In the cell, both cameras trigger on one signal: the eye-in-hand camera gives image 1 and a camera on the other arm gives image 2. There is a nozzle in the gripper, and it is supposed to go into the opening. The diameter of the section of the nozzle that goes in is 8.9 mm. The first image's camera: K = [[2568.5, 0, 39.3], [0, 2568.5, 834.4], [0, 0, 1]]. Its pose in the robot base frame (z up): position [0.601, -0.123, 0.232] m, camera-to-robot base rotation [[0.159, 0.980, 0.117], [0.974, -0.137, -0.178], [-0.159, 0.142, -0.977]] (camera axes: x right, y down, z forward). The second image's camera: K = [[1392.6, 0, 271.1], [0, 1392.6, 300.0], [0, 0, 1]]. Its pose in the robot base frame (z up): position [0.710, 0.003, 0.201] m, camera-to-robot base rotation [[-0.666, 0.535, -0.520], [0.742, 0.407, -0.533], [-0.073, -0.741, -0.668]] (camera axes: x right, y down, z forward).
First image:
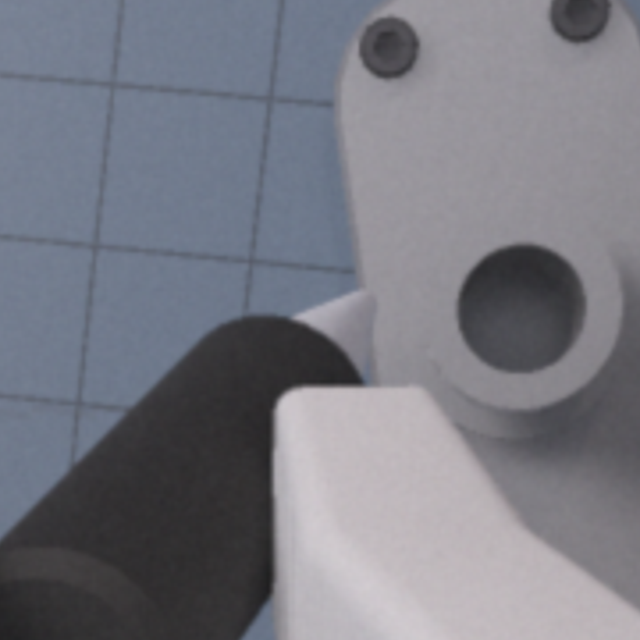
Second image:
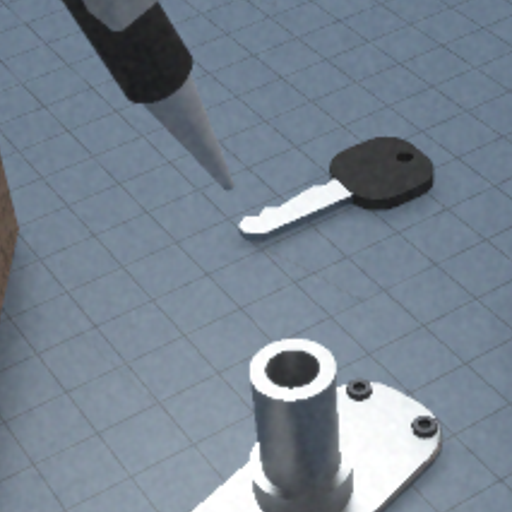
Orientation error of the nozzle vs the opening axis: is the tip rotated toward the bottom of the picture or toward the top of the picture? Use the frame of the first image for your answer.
Up

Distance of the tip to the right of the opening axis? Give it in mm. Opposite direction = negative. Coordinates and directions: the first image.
-10

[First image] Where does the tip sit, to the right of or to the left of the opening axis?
Left

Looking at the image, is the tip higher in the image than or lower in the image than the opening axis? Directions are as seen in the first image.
Lower

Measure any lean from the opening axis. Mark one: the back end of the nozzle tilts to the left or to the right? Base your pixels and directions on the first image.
left

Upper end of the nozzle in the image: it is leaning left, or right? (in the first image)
left
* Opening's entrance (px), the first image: x=521, y=309
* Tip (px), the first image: x=363, y=303
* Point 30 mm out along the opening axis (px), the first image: x=532, y=281
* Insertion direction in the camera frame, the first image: [0.16, -0.14, 0.98]
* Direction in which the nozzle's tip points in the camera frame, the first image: [0.32, -0.44, 0.84]
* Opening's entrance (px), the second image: x=292, y=368
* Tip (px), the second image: x=229, y=186
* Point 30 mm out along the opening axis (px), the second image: x=280, y=232
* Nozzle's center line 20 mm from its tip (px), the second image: x=170, y=94
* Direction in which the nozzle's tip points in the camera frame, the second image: [0.42, 0.64, 0.65]
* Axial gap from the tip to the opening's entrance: 34 mm
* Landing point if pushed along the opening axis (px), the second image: x=247, y=342
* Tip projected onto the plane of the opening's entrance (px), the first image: x=379, y=331
